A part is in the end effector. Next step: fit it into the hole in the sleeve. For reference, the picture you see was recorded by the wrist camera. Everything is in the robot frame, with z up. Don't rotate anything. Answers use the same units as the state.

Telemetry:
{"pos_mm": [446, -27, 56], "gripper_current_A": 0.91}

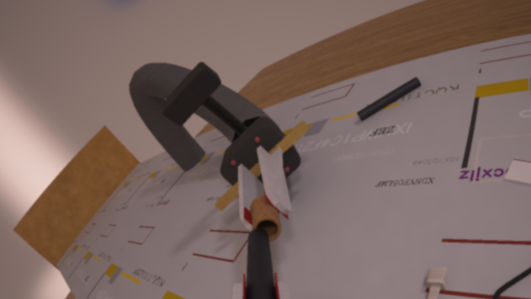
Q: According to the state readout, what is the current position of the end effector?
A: [446, -27, 56]
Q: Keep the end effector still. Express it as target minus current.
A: [0, 0, 0]
